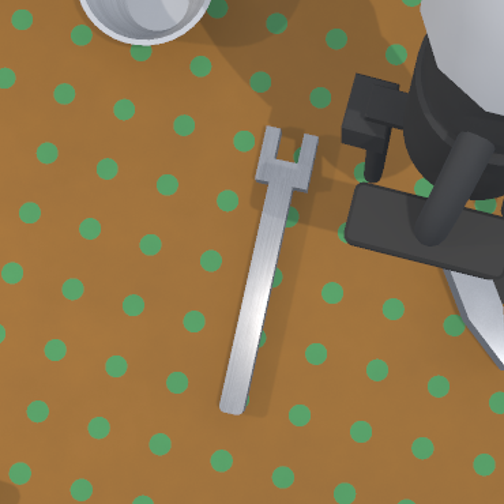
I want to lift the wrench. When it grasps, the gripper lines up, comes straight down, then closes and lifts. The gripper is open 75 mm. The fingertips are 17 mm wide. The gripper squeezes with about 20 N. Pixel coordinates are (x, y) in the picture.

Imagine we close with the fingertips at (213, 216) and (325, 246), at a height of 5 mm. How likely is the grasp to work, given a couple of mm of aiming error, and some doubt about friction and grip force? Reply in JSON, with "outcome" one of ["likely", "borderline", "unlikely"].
{"outcome": "unlikely"}
